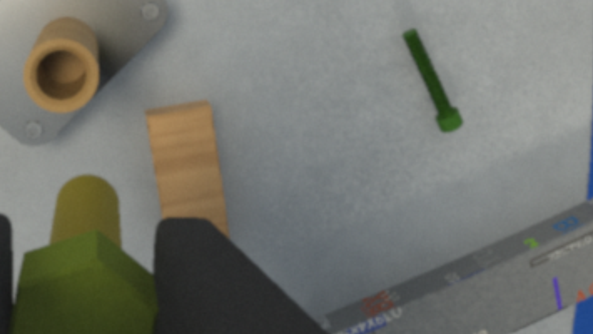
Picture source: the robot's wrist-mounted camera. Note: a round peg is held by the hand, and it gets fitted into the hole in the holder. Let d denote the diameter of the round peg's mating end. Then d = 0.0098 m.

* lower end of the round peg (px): x=87, y=204
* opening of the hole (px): x=60, y=75
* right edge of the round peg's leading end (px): x=119, y=204
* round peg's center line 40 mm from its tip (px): x=82, y=316
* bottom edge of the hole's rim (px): x=61, y=101
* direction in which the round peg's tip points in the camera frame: [-0.02, -0.32, 0.95]
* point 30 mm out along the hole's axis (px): x=54, y=105
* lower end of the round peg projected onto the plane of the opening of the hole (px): x=88, y=128
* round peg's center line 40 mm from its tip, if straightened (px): x=85, y=319
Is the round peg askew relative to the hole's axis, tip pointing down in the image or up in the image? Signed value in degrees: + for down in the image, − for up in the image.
+1
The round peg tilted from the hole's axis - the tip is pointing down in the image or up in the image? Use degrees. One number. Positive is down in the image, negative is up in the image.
+1
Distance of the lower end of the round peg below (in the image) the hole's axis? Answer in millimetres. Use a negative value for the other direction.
+11
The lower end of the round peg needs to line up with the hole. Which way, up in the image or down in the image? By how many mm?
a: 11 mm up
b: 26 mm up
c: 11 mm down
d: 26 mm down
a
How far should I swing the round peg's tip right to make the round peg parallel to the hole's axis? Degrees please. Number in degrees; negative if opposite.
-1
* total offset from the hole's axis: 13 mm
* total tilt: 1°
